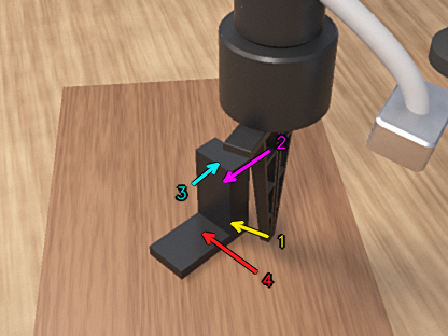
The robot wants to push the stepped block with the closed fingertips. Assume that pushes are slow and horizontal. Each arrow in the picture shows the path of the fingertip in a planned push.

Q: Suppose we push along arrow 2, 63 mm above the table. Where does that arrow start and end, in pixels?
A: From (268, 151) to (225, 180)

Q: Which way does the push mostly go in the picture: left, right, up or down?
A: left

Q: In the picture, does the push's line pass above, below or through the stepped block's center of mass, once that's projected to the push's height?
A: Below it

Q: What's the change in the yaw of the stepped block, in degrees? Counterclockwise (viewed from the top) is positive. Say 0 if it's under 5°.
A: -41
